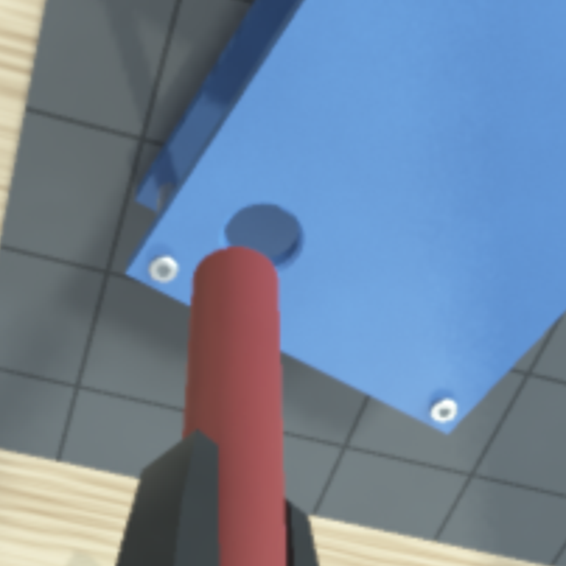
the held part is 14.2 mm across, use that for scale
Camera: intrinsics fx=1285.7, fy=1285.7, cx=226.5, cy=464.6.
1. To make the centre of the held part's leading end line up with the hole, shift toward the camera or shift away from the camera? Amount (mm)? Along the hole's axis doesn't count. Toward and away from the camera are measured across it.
away, 16 mm
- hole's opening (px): [261, 239]
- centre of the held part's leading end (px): [235, 283]
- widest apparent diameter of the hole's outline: 76 px
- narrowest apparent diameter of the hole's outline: 65 px
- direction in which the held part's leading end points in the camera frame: [0.02, -0.67, 0.74]
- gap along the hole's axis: 38 mm
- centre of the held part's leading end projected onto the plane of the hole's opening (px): [237, 167]
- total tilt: 0°
